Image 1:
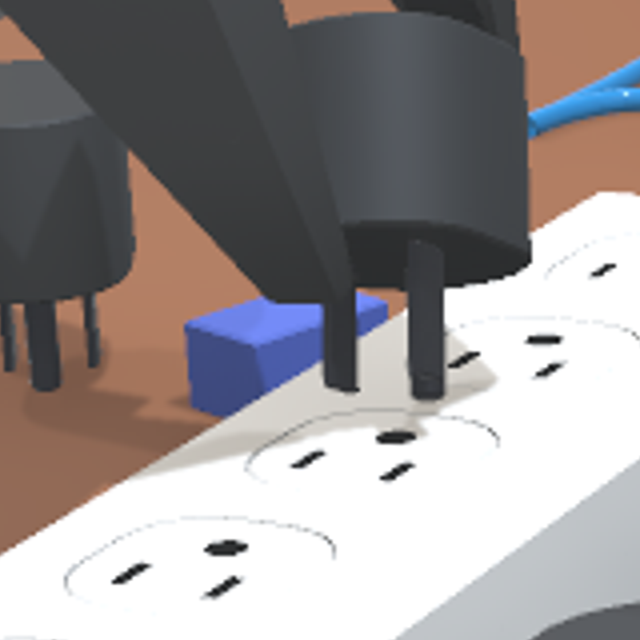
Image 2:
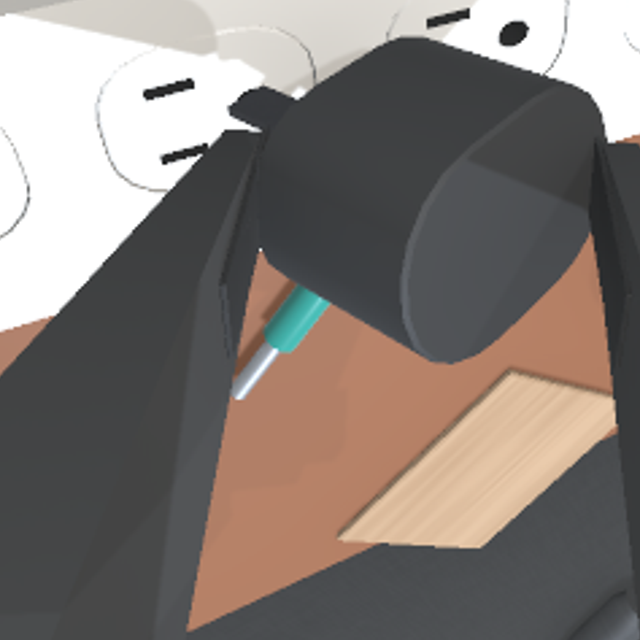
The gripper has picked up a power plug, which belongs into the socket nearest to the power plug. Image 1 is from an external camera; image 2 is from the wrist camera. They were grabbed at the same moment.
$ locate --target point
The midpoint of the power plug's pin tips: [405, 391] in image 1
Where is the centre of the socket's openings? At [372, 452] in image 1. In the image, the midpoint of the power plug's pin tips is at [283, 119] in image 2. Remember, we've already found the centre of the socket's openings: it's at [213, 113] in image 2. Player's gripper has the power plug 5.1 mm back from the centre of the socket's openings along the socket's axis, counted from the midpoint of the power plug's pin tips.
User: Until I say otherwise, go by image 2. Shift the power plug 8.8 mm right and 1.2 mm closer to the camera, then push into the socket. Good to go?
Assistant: No. That move goes the wrong way. Tilt the power plug's back end 28.0° left and 10.8° farther from the camera, pivoting on its tip. Move the power plug 8.8 mm left and 1.2 mm closer to the camera. Then push it straight in.
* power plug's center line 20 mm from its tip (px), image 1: [400, 233]
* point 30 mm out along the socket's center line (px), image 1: [358, 216]
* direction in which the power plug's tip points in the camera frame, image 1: [0.03, 1.00, -0.01]
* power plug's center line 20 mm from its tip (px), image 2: [381, 162]
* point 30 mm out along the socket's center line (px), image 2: [266, 269]
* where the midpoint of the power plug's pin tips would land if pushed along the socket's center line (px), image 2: [274, 97]
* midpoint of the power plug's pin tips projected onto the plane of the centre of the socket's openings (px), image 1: [407, 430]
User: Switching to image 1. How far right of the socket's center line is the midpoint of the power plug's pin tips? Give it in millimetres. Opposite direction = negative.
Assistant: 4.5
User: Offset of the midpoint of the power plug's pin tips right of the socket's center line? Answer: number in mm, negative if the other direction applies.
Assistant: 4.5
